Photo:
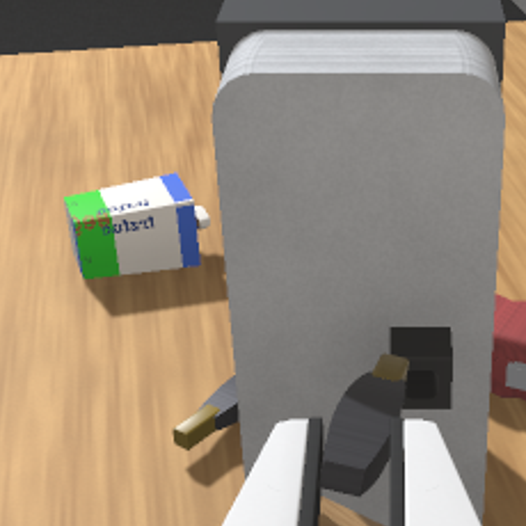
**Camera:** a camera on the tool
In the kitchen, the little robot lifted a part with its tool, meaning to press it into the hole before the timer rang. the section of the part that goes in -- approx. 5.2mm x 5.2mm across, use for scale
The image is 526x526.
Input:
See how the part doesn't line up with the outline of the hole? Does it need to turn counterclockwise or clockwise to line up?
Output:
counterclockwise
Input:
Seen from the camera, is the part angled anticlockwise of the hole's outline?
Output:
No
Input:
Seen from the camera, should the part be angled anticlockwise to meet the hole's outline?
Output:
Yes
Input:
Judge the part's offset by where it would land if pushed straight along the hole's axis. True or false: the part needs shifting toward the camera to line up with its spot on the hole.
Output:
False
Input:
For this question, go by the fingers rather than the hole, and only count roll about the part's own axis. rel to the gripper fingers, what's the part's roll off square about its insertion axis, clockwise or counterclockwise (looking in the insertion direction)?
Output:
clockwise
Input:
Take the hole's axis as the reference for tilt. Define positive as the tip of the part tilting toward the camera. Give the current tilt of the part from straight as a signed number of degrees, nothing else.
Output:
-15
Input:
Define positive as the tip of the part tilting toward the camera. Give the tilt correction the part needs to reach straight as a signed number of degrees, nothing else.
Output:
15
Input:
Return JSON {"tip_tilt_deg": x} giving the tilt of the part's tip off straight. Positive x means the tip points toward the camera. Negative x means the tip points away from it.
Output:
{"tip_tilt_deg": -15}
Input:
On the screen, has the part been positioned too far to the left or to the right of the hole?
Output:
It has been positioned too far to the left.
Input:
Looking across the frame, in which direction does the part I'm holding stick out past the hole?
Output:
To the left.
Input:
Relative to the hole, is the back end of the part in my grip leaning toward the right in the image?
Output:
No
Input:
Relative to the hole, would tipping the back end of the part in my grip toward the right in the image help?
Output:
Yes
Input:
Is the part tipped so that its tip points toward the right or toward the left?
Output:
Its tip points toward the right.
